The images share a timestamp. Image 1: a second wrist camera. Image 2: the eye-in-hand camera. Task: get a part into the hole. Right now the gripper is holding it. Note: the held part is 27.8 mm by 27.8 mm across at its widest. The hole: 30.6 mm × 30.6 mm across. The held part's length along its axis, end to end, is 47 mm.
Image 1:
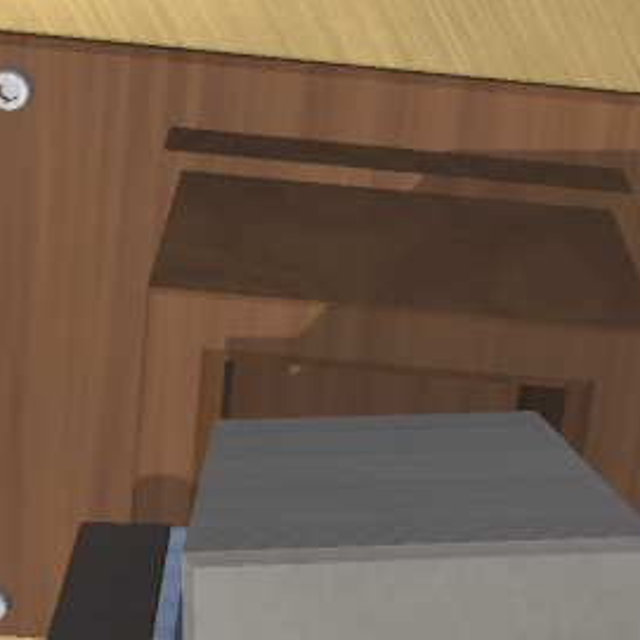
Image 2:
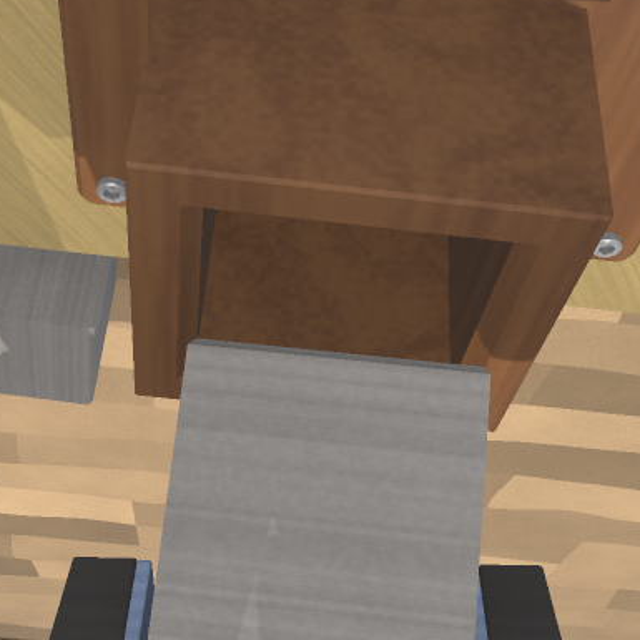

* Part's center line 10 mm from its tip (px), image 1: (385,609)
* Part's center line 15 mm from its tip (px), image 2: (324,522)
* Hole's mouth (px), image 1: (379,535)
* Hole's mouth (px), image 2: (339,320)
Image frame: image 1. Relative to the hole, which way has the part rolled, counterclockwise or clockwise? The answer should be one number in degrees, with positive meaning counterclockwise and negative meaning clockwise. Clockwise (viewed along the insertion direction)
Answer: 6
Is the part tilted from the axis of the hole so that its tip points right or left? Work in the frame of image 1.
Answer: Left
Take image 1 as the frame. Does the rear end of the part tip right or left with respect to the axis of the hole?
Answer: Right
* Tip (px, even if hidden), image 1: (377,576)
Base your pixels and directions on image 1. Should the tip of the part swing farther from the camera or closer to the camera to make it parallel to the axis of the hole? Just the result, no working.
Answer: Closer
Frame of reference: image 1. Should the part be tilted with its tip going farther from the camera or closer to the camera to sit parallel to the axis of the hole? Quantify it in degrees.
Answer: 20 degrees closer
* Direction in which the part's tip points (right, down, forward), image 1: [-0.08, 0.06, 1.00]
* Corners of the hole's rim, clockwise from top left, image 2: (200,220), (517,255), (450,401), (193,374)
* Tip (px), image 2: (339,374)
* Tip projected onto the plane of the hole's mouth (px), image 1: (376,533)
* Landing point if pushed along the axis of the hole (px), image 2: (341,321)
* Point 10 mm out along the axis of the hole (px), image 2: (335,404)
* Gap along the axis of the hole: 6.3 mm
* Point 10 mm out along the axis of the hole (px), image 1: (381,604)
